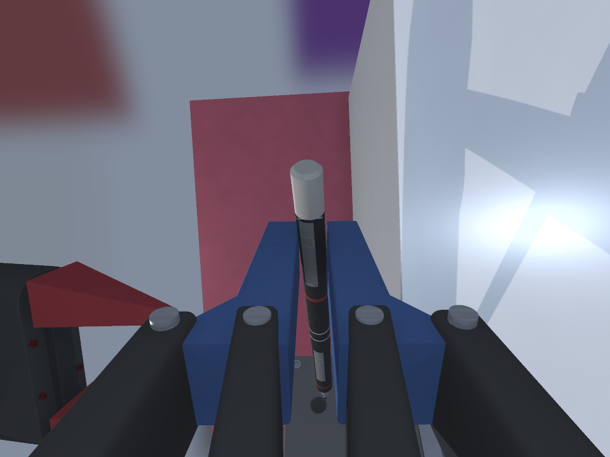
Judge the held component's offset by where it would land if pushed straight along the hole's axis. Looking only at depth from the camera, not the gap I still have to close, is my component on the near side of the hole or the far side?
It's on the far side.
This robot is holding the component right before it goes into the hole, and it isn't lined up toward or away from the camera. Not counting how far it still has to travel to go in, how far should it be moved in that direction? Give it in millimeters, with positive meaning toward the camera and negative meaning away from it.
+2 mm
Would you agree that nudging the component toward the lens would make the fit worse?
No
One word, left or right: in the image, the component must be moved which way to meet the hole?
left
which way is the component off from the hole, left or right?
right
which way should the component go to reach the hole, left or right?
left
